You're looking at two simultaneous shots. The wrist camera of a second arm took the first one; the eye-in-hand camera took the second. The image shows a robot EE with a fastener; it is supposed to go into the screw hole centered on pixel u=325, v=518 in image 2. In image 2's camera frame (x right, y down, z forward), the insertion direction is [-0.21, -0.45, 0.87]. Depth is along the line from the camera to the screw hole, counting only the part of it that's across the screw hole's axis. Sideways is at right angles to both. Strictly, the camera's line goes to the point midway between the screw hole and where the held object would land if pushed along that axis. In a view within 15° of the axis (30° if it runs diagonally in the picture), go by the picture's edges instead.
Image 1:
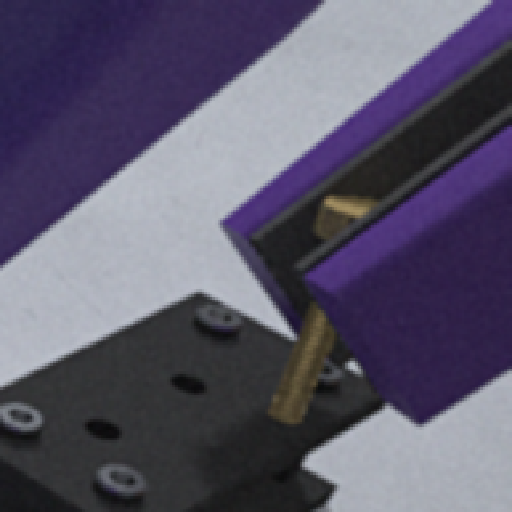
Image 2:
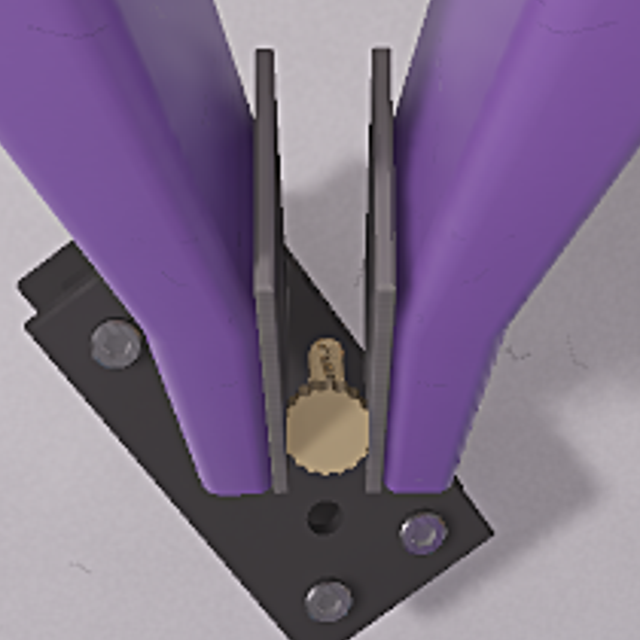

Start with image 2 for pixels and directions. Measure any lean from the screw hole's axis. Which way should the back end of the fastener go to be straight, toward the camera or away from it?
Away from the camera, by 6°.
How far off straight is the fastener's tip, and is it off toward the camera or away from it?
6°, away from the camera
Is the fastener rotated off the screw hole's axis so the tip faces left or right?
Right
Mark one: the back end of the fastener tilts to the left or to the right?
left
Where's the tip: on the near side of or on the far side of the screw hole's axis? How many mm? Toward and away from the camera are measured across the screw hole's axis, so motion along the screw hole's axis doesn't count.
15 mm to the near side
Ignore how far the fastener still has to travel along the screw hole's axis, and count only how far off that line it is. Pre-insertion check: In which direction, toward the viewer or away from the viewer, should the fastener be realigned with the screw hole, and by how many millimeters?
Away from the viewer, 15 mm
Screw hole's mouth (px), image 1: (102, 429)
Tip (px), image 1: (284, 417)
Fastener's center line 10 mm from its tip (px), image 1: (325, 316)
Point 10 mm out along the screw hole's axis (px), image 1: (143, 339)
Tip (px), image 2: (326, 353)
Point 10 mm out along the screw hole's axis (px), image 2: (347, 563)
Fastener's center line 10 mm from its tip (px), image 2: (326, 391)
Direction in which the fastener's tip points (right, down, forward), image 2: [-0.01, -0.44, 0.90]
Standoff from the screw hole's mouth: 2 mm
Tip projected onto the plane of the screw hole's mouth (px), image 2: (322, 346)
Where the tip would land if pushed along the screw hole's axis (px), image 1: (275, 433)
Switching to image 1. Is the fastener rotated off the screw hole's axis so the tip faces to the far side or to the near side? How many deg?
10 degrees to the near side
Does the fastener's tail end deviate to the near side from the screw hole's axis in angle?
No
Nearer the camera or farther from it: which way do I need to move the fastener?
Nearer the camera.
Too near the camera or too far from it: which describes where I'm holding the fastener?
Too far from it.
